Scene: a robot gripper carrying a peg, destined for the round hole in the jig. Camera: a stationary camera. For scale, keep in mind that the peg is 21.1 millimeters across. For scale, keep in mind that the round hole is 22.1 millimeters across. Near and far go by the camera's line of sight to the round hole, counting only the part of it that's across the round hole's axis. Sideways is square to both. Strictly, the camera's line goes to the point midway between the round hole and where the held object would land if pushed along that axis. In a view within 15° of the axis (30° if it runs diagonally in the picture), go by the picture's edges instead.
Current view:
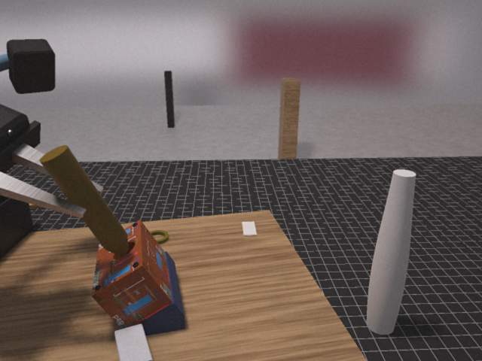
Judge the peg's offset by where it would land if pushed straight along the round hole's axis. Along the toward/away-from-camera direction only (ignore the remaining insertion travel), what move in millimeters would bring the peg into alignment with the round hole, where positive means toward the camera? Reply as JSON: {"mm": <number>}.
{"mm": -18.7}

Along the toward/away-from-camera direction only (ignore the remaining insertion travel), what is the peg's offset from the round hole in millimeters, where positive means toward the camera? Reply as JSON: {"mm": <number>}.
{"mm": 18.7}

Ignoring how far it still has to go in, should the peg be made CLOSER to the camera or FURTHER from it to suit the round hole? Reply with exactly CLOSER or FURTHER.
FURTHER

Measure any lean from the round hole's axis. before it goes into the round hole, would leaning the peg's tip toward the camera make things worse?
no

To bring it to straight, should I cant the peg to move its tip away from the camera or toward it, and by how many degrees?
Tip toward the camera, 6°

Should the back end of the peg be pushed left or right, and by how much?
Left, 3°
